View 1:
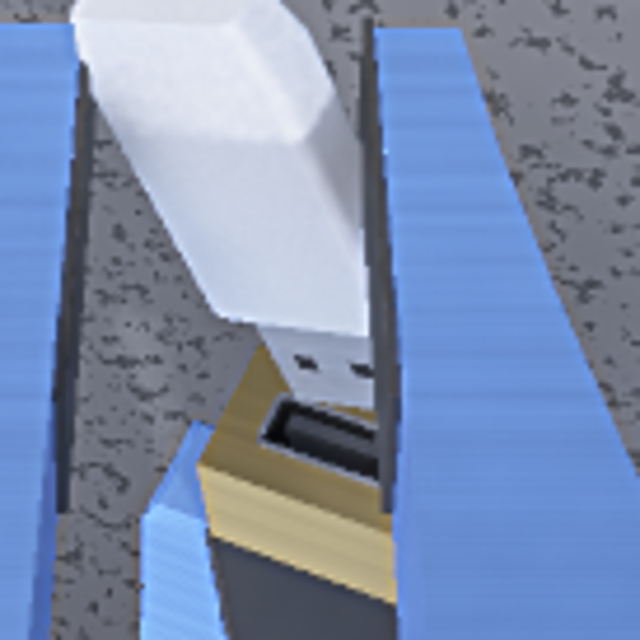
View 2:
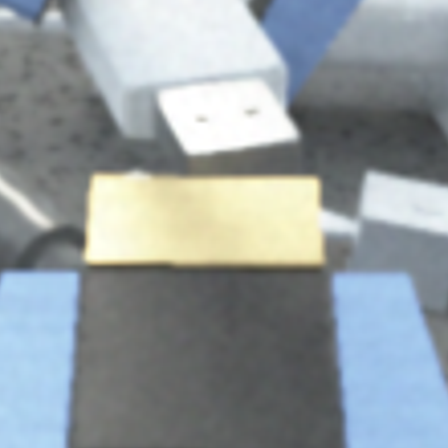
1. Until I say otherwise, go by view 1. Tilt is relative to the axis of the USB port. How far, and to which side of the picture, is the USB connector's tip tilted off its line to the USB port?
15° to the right

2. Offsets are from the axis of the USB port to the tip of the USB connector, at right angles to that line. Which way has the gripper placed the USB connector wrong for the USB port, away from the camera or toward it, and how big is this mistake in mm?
Toward the camera, 2.2 mm.

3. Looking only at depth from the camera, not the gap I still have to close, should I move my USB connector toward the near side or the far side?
Toward the far side.

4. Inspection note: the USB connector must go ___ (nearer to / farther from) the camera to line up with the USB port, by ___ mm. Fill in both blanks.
Farther from, 2.2 mm

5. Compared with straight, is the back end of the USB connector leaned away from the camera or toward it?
Away from the camera

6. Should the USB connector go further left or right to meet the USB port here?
left

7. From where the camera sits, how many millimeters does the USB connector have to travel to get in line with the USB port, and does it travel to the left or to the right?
3.3 mm, to the left

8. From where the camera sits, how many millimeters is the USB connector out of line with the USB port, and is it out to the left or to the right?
3.3 mm, to the right

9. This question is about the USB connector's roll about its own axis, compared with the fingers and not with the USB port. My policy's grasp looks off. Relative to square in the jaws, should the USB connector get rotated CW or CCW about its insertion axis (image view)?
CCW
